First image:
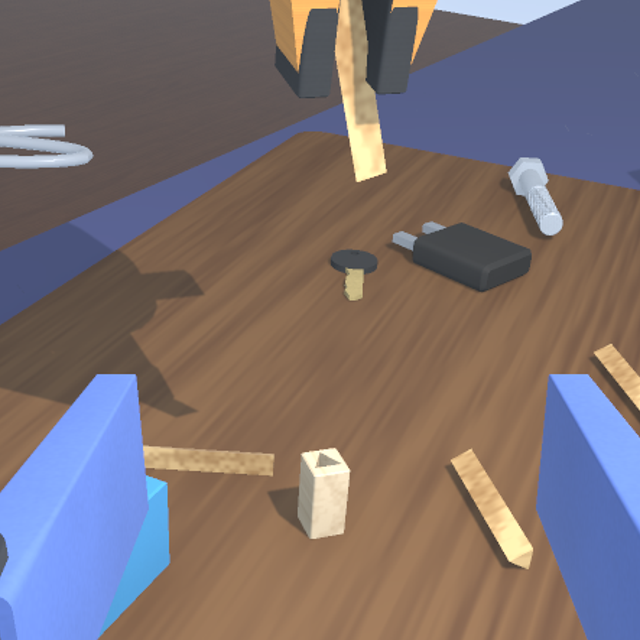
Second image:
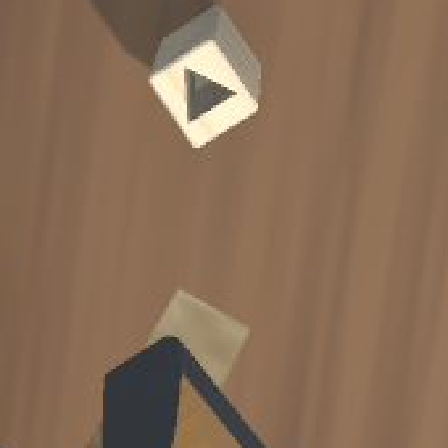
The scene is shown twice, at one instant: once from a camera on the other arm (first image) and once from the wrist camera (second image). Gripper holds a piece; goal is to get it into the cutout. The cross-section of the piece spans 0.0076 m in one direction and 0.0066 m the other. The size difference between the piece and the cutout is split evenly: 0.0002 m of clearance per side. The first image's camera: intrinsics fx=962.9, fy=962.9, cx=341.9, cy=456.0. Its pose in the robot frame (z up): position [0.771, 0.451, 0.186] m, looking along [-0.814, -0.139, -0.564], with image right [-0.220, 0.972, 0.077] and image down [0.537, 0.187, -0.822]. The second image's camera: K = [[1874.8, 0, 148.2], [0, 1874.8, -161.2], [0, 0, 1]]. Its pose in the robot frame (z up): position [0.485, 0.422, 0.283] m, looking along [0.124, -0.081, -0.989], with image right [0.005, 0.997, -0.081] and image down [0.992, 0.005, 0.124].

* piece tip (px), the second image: (205, 326)
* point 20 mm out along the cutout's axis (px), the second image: (194, 135)
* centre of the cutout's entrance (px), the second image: (203, 94)
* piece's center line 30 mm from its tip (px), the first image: (346, 41)

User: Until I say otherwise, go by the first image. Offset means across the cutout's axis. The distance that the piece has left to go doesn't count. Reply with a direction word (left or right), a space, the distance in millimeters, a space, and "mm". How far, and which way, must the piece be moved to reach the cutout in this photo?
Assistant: left 4.4 mm

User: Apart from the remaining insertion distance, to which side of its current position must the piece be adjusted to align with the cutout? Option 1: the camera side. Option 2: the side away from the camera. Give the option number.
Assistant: 2

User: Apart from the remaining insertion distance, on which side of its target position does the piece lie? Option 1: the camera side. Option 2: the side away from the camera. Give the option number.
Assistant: 1
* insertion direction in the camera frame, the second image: [0.08, -0.12, 0.99]
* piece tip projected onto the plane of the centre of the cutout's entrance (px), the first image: (340, 464)
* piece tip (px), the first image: (368, 174)
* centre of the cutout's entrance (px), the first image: (325, 461)
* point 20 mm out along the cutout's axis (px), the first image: (330, 400)

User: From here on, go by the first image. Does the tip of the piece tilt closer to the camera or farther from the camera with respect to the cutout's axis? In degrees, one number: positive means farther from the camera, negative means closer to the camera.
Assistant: 5.7
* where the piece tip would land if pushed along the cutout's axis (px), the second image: (235, 97)
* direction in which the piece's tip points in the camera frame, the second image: [0.29, -0.25, 0.92]

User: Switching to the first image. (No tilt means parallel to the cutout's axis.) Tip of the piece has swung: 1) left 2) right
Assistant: 2

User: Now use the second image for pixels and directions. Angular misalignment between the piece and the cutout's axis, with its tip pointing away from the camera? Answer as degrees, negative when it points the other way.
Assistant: -10.0

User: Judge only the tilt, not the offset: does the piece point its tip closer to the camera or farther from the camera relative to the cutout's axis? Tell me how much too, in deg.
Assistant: closer, 10.0°
